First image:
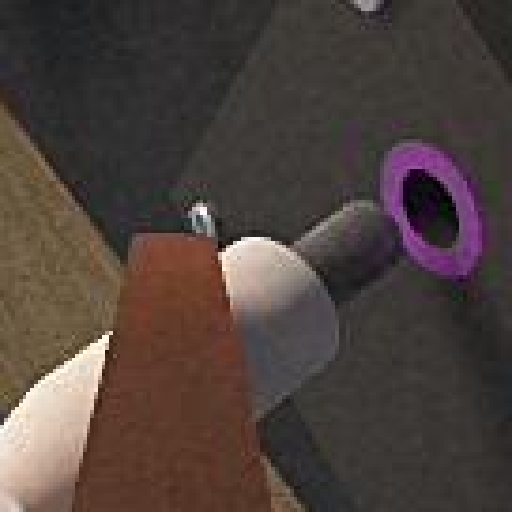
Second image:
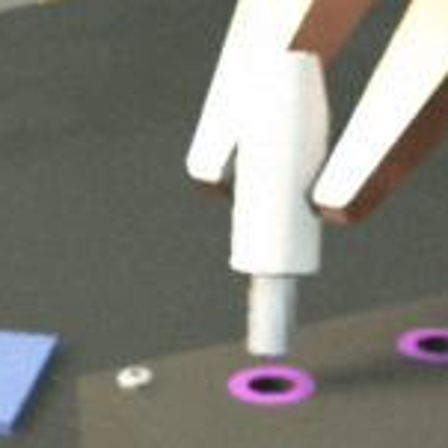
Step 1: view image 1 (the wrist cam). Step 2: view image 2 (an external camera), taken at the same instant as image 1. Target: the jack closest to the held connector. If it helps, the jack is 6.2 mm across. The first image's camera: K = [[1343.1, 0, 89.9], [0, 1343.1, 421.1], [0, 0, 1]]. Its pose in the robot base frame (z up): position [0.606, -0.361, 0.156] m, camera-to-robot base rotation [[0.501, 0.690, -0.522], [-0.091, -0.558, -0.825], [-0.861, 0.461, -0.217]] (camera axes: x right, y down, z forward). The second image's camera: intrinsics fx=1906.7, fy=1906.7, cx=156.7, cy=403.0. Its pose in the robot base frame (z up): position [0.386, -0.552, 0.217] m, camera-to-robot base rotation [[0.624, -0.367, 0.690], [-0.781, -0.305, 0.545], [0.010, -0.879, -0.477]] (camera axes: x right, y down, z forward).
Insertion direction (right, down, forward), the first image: [0.85, -0.44, 0.29]
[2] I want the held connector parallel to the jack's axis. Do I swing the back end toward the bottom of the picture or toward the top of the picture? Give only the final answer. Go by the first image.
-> Up
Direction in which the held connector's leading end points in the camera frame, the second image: [-0.05, 0.98, 0.20]
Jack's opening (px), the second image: (271, 385)
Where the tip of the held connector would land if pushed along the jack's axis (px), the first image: (423, 206)
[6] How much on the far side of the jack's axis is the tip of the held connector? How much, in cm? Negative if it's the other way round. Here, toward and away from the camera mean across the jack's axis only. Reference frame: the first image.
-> 0.1
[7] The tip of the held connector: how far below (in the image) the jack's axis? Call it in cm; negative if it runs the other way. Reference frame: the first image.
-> 0.0
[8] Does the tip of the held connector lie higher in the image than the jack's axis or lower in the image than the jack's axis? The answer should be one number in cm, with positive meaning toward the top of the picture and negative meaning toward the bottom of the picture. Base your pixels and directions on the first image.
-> 0.0
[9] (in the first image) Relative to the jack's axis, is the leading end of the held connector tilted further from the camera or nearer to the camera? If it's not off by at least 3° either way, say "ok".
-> Further
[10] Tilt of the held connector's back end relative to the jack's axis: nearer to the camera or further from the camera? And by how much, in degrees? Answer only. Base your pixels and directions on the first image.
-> 11° nearer
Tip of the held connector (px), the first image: (378, 229)
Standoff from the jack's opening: 0.4 cm
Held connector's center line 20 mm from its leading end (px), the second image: (280, 192)
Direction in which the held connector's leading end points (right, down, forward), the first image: [0.71, -0.53, 0.46]
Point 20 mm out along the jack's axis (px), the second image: (271, 231)
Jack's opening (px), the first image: (429, 209)
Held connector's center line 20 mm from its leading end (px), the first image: (188, 373)
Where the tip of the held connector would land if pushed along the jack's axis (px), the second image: (269, 387)
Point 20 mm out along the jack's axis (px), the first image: (200, 326)
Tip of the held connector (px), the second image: (269, 356)
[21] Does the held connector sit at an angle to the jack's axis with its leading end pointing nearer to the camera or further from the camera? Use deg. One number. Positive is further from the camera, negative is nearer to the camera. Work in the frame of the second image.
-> -13
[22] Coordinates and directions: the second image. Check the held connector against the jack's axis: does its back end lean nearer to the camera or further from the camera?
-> Further
